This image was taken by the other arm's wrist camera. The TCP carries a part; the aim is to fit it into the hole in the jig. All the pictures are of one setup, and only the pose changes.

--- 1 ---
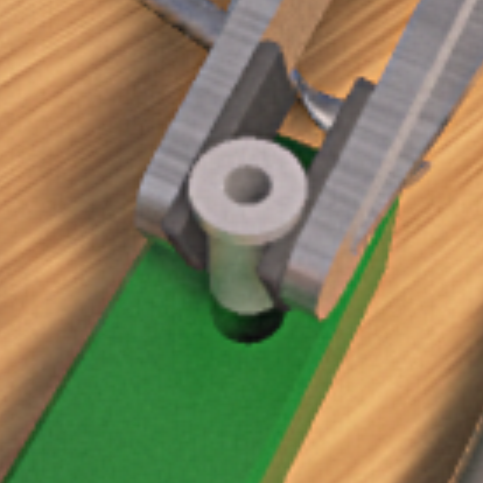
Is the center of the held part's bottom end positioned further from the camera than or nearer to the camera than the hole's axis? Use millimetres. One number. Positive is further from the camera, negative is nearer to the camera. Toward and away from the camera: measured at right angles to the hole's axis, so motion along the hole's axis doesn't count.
0.0
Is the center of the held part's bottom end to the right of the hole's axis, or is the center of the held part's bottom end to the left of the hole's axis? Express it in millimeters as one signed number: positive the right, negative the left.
0.0
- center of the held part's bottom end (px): (247, 279)
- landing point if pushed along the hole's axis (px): (248, 310)
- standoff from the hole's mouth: 7.4 mm

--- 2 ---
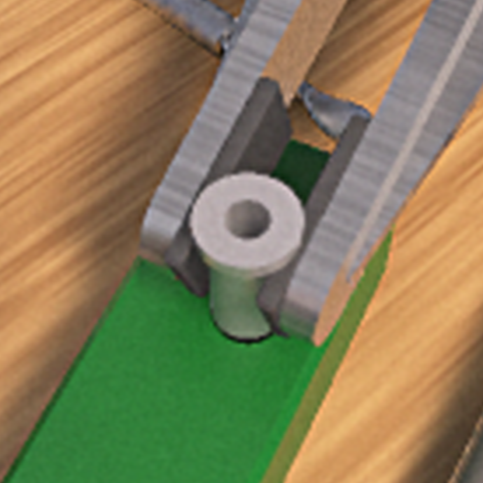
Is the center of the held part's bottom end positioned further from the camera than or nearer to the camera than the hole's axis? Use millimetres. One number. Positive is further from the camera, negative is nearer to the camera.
0.0
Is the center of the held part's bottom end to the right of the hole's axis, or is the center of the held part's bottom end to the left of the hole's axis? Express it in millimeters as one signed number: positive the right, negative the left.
0.0
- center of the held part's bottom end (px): (247, 305)
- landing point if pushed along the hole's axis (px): (247, 310)
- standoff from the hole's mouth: 1.3 mm

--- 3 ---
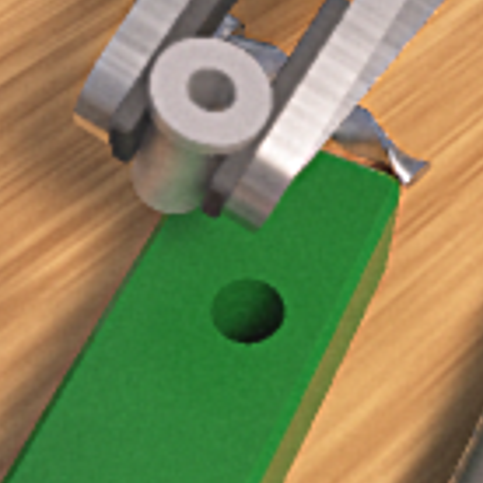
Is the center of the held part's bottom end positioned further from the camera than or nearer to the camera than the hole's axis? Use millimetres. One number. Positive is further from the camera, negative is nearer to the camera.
6.7
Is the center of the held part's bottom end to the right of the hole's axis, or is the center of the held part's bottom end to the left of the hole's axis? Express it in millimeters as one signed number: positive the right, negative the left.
-8.1
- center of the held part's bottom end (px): (171, 177)
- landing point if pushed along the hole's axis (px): (180, 267)
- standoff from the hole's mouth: 19.1 mm

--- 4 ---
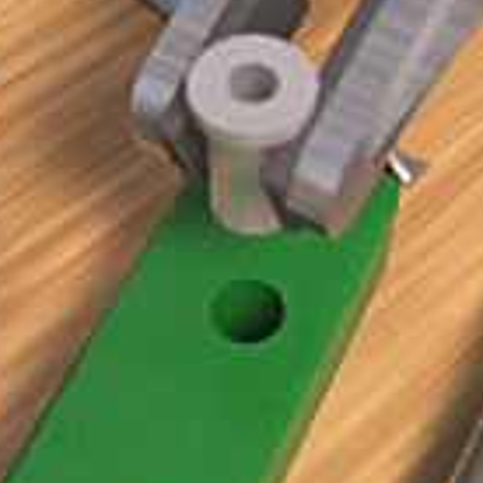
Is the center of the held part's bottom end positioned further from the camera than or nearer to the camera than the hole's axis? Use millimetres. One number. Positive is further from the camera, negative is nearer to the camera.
1.2
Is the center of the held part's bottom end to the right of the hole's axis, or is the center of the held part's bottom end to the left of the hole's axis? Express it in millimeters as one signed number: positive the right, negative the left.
0.6
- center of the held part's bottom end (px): (253, 199)
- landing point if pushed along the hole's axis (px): (253, 302)
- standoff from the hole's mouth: 22.0 mm

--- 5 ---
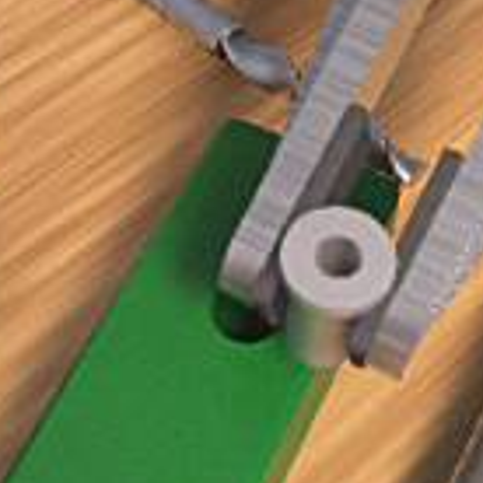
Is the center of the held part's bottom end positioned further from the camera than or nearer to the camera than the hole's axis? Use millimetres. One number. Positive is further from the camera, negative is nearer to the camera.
-3.9
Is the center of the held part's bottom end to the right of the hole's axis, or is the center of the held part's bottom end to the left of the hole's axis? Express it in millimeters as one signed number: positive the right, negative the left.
9.0
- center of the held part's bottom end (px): (321, 333)
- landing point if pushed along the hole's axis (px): (320, 343)
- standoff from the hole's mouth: 2.7 mm

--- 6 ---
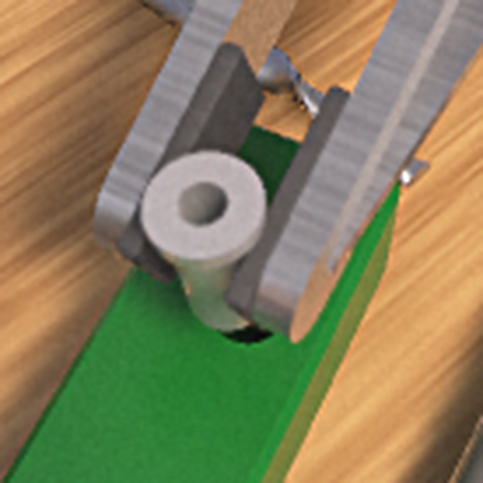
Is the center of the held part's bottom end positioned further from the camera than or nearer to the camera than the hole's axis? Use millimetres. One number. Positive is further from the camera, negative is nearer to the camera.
-4.4
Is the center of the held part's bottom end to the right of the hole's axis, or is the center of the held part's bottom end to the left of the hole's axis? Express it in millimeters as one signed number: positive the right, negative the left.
-2.1
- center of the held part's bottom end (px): (229, 293)
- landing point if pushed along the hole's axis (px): (230, 343)
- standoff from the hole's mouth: 11.9 mm

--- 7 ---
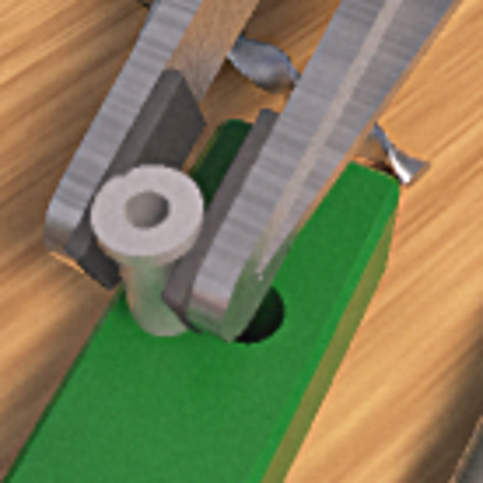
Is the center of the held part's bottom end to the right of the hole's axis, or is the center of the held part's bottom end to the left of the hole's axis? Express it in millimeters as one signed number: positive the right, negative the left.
-9.6
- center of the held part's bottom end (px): (167, 304)
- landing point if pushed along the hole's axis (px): (168, 313)
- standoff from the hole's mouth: 2.1 mm

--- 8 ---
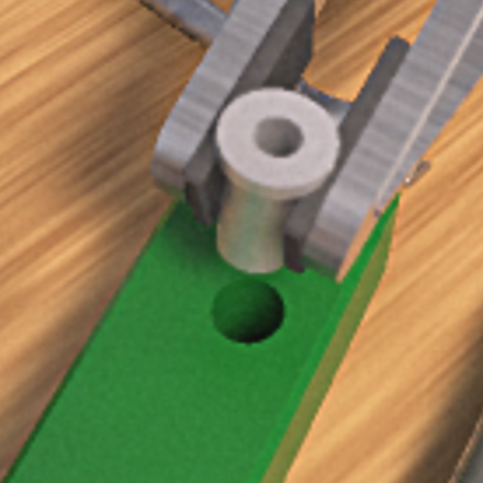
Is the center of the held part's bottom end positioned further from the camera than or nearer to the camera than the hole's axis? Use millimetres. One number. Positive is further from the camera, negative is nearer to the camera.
1.4
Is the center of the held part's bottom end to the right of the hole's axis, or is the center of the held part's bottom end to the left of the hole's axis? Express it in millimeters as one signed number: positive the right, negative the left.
0.9
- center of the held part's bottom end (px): (255, 238)
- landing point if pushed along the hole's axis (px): (255, 300)
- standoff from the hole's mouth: 14.0 mm
